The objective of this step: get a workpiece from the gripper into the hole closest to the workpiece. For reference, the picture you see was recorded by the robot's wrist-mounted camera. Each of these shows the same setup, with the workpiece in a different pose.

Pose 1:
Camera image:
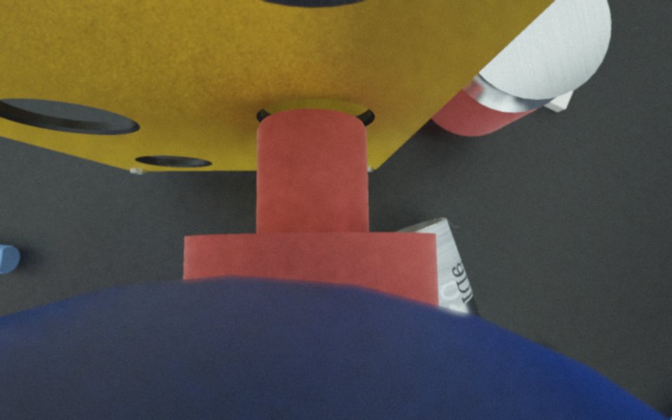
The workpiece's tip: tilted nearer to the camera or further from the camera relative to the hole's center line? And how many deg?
Further, 3 degrees

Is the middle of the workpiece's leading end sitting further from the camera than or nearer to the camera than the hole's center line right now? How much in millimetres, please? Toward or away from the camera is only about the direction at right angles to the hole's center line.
Nearer, 4.0 mm

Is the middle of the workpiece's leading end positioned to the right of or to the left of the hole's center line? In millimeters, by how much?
Left, 0.9 mm
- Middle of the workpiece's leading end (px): [312, 128]
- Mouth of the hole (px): [316, 119]

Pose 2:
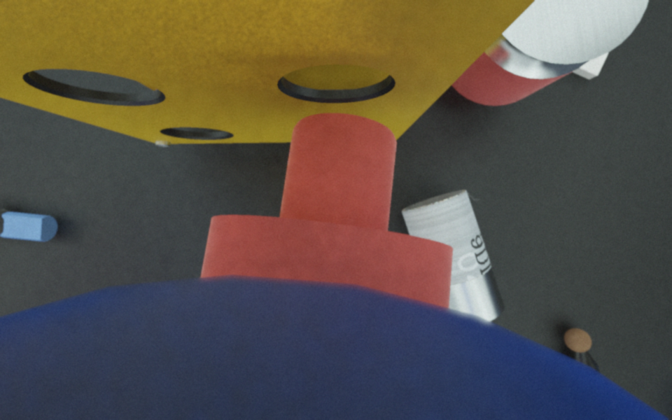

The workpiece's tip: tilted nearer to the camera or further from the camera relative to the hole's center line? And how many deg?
Further, 11 degrees

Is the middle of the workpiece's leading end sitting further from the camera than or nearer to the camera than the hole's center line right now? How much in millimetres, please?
Nearer, 1.0 mm

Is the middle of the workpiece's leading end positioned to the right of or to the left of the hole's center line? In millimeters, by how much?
Right, 2.0 mm
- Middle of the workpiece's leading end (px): [344, 135]
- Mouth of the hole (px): [336, 87]

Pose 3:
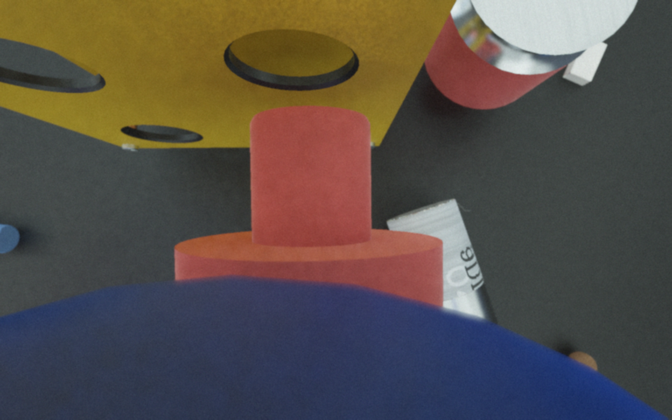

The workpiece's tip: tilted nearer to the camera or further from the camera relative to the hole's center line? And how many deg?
Nearer, 3 degrees

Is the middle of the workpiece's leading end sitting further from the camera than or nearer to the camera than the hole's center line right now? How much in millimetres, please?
Nearer, 1.7 mm

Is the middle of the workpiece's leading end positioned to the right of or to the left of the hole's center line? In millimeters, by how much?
Right, 3.8 mm
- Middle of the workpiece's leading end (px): [310, 121]
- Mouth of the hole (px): [293, 65]

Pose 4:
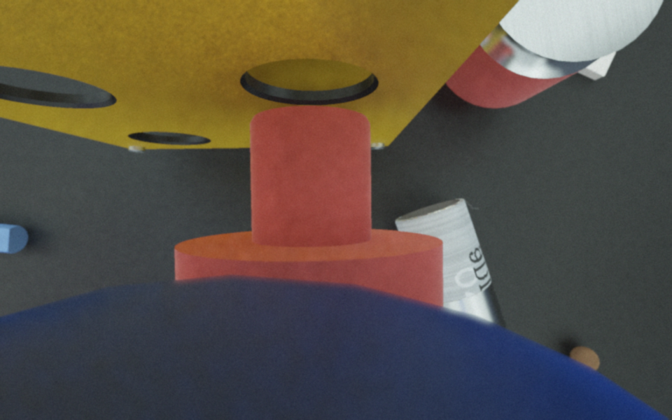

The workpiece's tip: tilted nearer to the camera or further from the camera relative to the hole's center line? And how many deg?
0 degrees

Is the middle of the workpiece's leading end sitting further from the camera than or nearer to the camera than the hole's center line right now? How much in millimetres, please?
0.0 mm

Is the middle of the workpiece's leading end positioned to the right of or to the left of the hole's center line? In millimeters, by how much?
0.0 mm
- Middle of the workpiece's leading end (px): [310, 121]
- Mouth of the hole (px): [310, 86]

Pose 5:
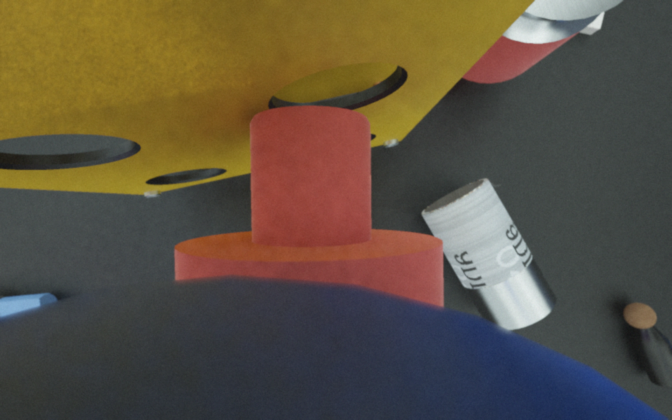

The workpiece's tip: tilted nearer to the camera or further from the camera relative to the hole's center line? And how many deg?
Nearer, 1 degree

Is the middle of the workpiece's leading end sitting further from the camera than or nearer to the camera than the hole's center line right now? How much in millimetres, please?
Further, 2.2 mm

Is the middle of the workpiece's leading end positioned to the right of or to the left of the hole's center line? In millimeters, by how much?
Left, 6.7 mm
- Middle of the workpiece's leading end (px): [310, 121]
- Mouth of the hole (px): [337, 95]

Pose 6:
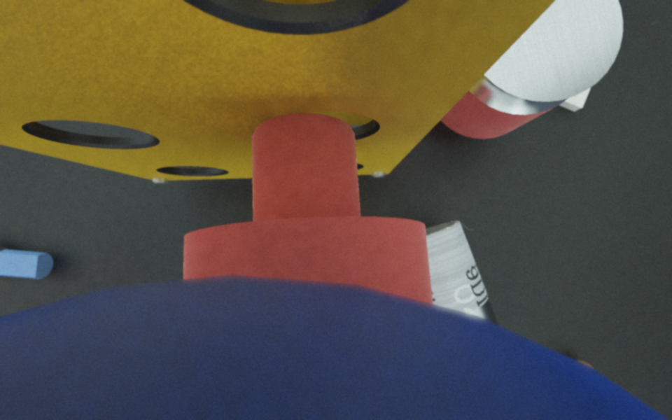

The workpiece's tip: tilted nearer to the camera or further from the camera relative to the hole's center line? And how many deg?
Further, 8 degrees

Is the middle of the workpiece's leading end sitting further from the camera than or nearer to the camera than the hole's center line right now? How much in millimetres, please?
Nearer, 2.2 mm

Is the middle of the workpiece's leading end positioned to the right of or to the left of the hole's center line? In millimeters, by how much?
Left, 5.1 mm
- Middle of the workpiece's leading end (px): [303, 135]
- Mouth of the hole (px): [323, 130]

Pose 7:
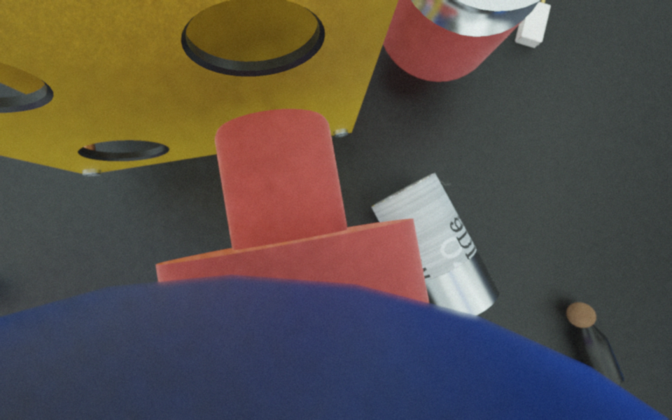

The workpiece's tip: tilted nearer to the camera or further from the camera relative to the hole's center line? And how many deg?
0 degrees

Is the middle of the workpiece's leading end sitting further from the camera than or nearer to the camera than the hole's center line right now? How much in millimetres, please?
Further, 6.9 mm

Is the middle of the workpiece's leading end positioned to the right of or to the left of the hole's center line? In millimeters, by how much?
Right, 0.4 mm
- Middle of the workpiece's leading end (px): [272, 128]
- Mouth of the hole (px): [256, 44]

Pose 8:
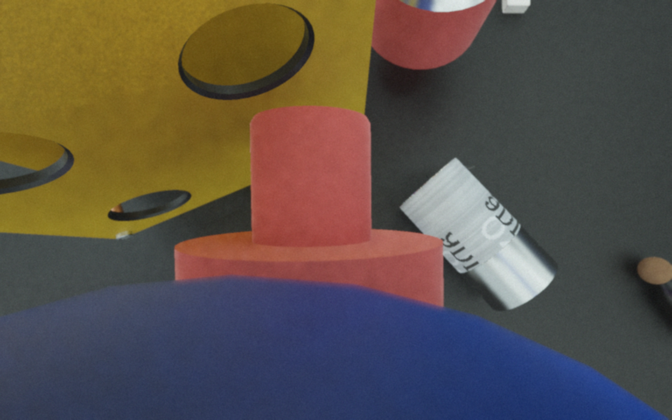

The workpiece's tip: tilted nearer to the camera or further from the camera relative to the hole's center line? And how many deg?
Nearer, 10 degrees

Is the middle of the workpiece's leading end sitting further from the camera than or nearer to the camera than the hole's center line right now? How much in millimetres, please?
Further, 3.6 mm

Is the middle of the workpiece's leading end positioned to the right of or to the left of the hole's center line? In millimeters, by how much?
Right, 6.7 mm
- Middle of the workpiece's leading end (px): [310, 121]
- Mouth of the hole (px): [250, 59]
